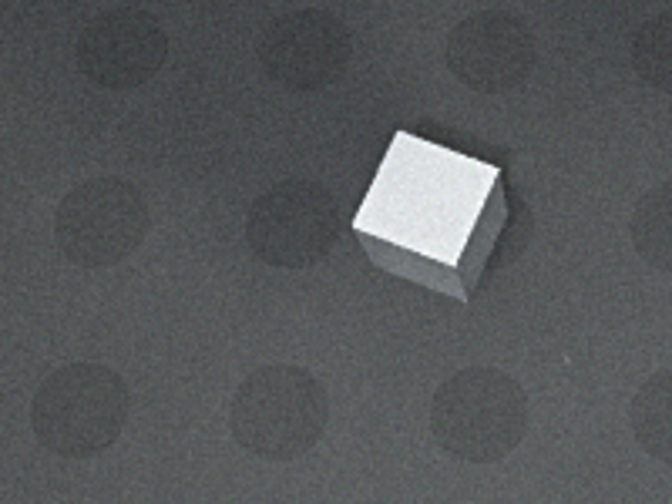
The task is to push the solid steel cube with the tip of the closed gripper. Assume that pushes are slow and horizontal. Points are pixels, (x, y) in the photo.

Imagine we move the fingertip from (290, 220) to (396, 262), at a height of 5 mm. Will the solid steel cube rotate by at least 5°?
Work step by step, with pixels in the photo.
In the photo, it goes mostly right.
The center of mass is at (434, 219). Projected to the push's height, it's at (439, 233).
The push's line passes below the center of mass.
Pushing right, below the center of mass, turns it counterclockwise.
Answer: Yes.
